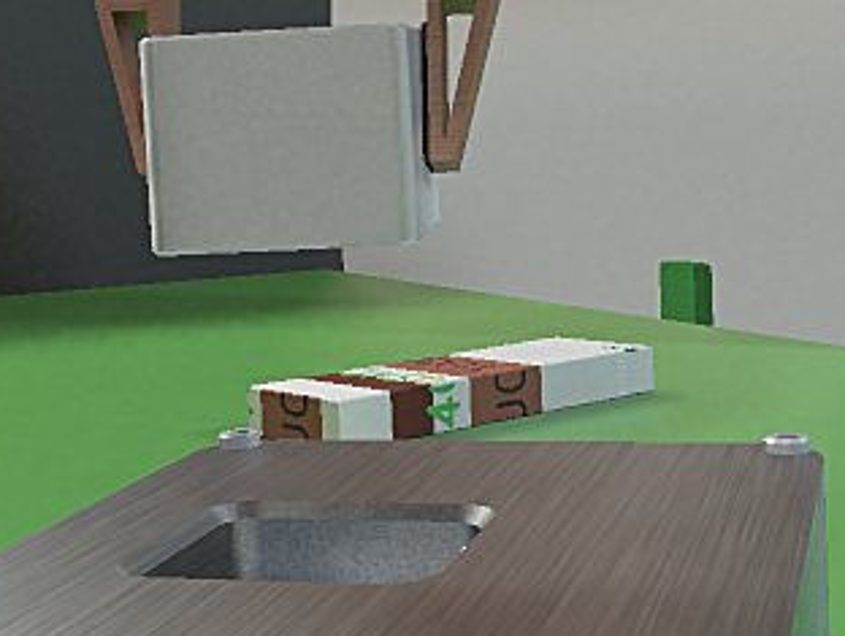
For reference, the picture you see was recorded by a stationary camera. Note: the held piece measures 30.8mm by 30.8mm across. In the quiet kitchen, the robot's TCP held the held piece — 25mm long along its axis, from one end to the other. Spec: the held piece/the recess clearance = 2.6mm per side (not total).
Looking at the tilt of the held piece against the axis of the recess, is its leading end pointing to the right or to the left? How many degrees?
1 degree right

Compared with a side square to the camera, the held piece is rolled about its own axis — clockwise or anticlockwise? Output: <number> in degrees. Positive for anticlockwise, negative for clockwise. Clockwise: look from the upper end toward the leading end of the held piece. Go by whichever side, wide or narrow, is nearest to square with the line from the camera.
-10

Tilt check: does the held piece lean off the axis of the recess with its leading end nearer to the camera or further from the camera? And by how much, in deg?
1 degree further

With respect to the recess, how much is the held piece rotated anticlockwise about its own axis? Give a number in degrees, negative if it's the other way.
9

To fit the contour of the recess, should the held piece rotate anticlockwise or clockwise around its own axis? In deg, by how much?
9 degrees clockwise
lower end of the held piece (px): (304, 238)
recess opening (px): (314, 537)
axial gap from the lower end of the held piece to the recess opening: 37.5 mm
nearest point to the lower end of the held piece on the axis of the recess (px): (299, 237)
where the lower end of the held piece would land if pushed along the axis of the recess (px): (318, 543)
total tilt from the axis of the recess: 1 degree
